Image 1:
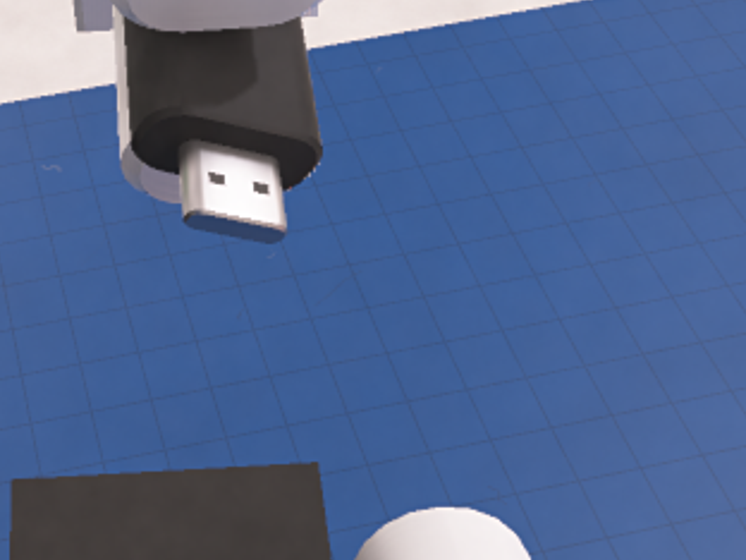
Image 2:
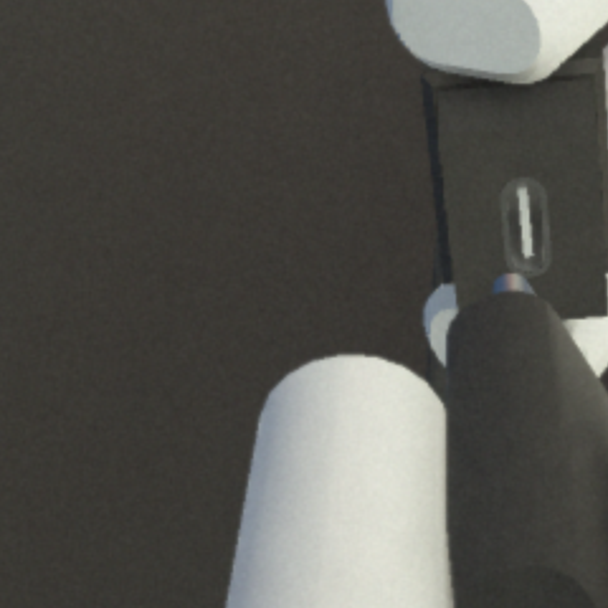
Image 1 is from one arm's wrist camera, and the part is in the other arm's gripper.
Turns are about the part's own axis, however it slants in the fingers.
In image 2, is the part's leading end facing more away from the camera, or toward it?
away
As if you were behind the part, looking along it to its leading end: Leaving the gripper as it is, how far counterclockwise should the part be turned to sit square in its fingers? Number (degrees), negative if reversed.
-24
